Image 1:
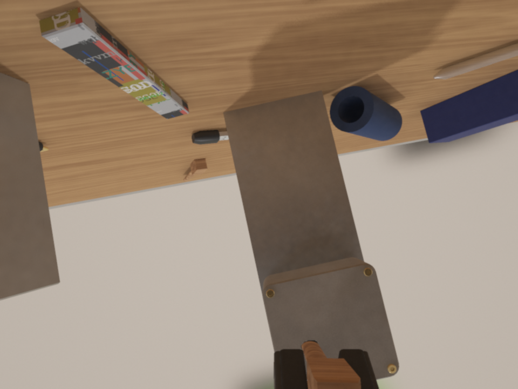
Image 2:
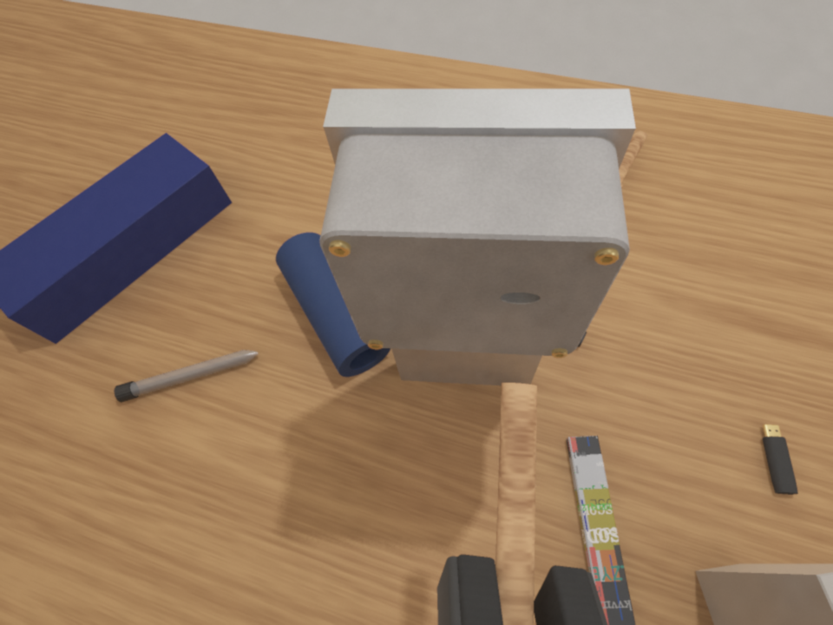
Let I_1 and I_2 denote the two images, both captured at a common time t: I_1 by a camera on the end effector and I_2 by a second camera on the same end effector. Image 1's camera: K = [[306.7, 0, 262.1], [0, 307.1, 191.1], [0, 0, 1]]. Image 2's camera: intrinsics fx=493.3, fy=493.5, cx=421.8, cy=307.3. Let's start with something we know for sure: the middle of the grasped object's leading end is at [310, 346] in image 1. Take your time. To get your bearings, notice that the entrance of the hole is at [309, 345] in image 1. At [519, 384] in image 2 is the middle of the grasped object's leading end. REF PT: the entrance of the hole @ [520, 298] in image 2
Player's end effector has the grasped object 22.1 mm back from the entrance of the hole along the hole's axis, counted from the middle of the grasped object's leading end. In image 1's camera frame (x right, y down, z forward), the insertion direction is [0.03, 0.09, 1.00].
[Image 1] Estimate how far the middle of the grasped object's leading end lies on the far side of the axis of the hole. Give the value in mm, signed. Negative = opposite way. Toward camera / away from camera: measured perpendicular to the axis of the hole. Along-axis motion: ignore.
-8.6
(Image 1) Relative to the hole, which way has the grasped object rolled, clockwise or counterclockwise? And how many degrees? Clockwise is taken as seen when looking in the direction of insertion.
Clockwise, 13 degrees
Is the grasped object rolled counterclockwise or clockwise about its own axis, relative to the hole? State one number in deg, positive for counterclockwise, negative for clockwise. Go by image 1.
-13
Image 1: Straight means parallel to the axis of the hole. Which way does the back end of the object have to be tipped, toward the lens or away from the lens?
Away from the lens
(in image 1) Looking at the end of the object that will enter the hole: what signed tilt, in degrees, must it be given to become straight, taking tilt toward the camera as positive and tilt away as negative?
11°
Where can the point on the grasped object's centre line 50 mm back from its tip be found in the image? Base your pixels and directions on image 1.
[322, 371]
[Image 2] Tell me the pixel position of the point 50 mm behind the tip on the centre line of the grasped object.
[514, 588]
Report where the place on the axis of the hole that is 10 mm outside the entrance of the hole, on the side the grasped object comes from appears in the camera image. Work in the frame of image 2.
[520, 331]
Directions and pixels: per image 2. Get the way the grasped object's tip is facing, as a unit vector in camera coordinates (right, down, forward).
[0.08, -0.96, 0.27]
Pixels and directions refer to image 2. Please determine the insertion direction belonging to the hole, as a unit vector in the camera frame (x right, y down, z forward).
[0.08, -0.89, 0.45]
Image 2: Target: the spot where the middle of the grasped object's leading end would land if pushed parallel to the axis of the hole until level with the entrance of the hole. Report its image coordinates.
[518, 312]
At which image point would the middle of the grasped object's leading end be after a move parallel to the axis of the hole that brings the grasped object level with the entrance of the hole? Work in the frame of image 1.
[305, 331]
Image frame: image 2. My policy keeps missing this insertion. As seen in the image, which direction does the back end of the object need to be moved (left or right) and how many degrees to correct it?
Right, 2 degrees
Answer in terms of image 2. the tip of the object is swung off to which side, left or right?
right
